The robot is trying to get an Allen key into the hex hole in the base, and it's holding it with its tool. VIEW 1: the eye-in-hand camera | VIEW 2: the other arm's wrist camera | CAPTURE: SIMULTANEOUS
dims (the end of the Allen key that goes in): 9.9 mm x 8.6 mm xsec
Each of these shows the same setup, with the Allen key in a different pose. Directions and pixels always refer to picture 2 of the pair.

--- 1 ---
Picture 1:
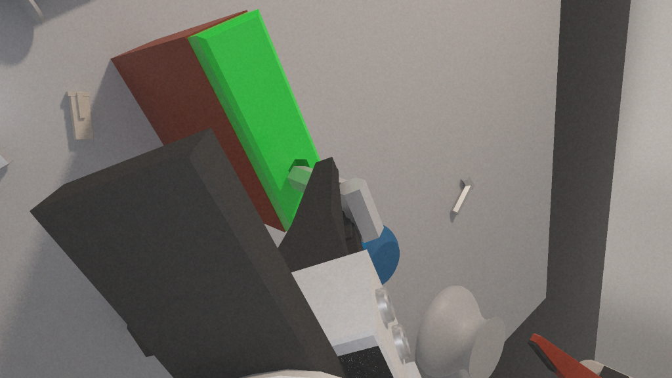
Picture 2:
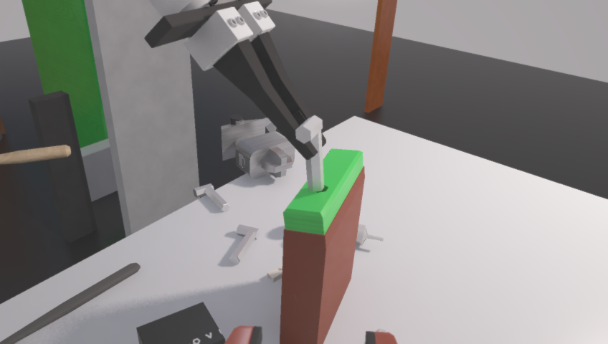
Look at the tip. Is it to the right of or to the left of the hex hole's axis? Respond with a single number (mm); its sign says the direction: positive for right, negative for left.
-3
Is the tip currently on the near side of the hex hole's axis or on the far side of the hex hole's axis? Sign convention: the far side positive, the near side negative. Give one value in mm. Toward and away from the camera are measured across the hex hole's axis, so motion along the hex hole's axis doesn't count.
-1

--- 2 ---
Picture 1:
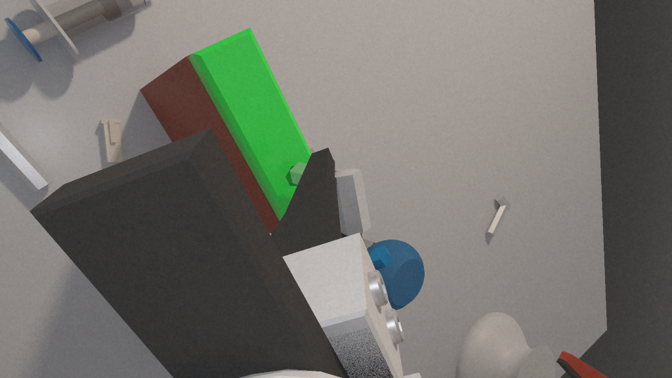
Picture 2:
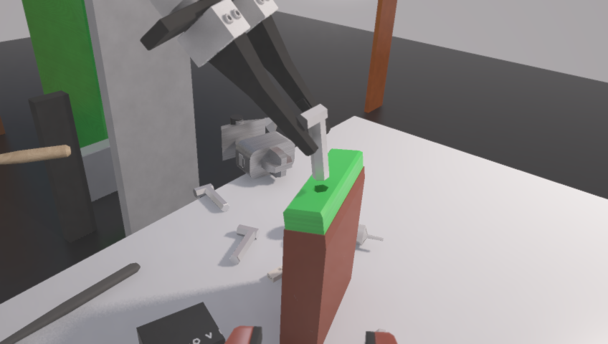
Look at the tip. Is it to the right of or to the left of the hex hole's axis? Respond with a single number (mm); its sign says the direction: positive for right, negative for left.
1
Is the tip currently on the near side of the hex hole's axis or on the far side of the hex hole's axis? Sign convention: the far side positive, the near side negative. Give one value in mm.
2

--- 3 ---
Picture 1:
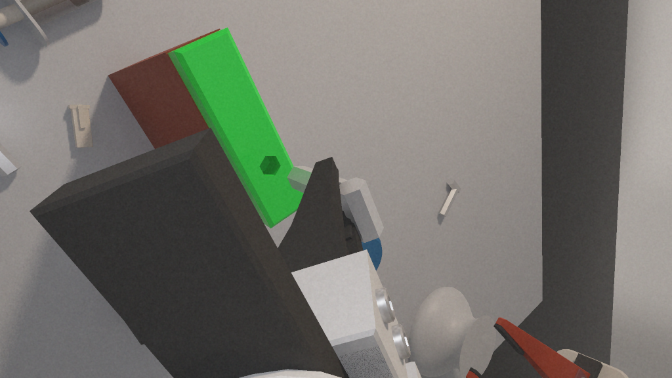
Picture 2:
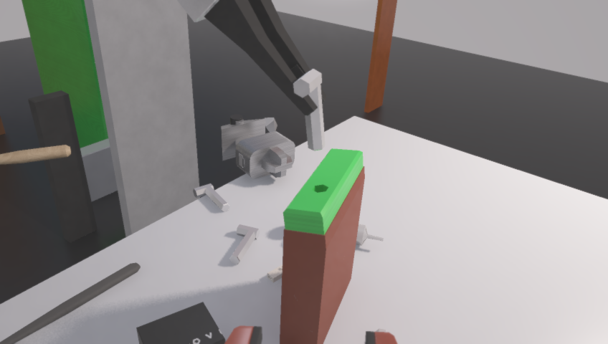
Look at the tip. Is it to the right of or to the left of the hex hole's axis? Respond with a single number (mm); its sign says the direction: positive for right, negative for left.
0
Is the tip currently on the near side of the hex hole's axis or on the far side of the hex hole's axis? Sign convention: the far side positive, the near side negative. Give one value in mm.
0
